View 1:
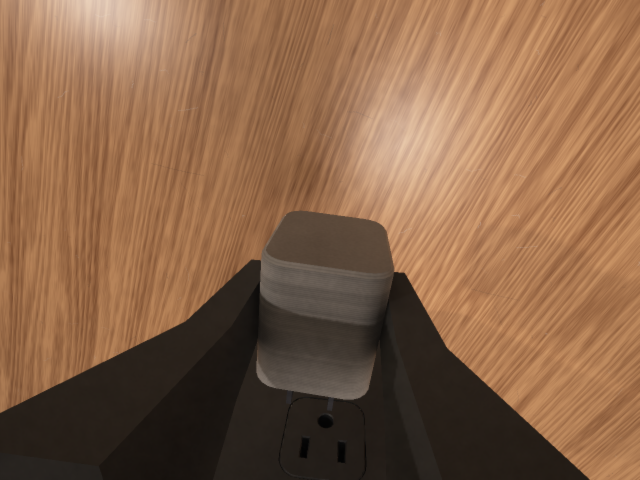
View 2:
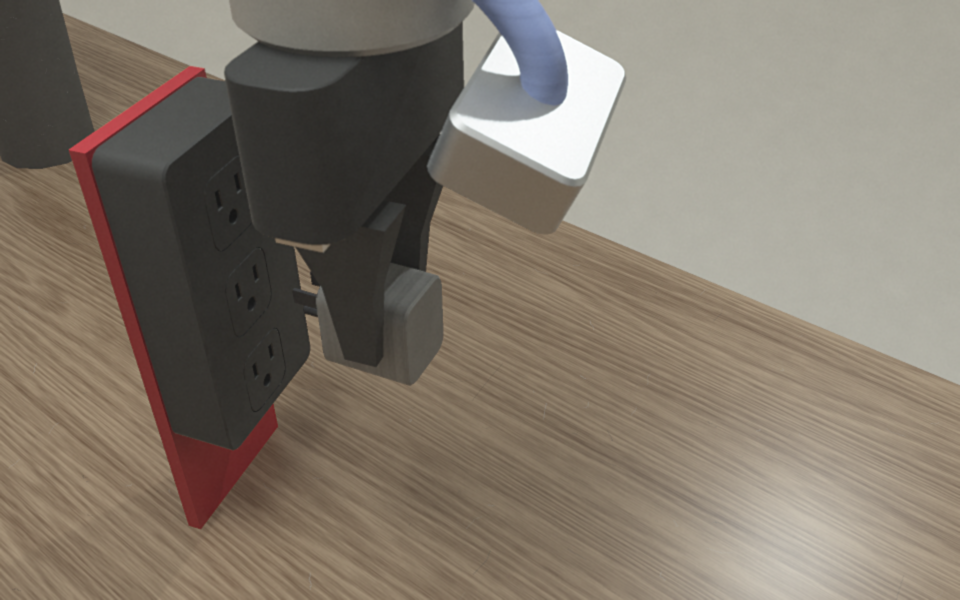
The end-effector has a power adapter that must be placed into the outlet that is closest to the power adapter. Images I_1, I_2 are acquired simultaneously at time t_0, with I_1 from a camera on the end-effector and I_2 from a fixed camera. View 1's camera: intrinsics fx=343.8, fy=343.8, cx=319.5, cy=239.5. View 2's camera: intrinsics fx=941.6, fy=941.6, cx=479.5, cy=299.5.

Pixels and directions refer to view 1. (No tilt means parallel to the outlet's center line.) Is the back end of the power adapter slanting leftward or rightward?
It slants rightward.

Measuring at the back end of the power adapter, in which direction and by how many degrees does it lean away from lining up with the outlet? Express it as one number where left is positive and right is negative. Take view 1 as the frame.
-3°

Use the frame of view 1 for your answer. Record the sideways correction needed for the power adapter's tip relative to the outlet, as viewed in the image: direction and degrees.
Right, 3°

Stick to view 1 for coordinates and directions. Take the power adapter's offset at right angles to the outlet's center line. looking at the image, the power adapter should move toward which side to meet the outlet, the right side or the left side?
the right side
